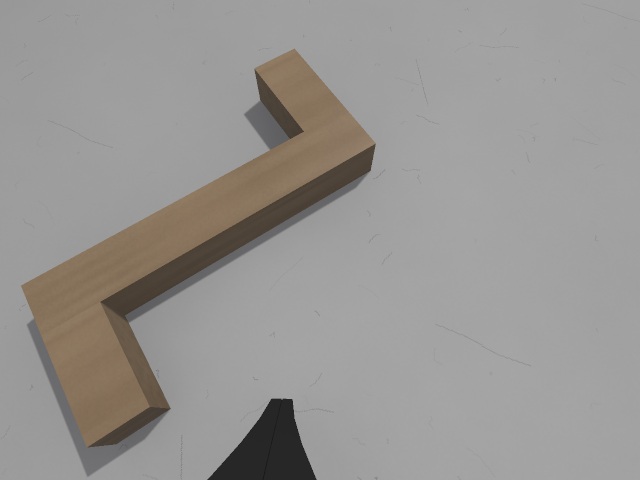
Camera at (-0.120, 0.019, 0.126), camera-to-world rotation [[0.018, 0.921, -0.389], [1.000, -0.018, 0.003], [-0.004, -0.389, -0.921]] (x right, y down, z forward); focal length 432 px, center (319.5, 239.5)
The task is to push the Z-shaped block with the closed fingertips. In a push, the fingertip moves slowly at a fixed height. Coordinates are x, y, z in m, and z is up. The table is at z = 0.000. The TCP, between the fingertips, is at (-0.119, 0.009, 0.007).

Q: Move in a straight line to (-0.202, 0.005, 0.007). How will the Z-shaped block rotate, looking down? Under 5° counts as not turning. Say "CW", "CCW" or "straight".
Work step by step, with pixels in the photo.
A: The push goes from (282, 425) to (272, 151).
In the photo, it goes mostly up.
The center of mass is at (216, 221).
The push's line passes right of the center of mass.
Pushing up, right of the center of mass, turns it counterclockwise.
Answer: CCW
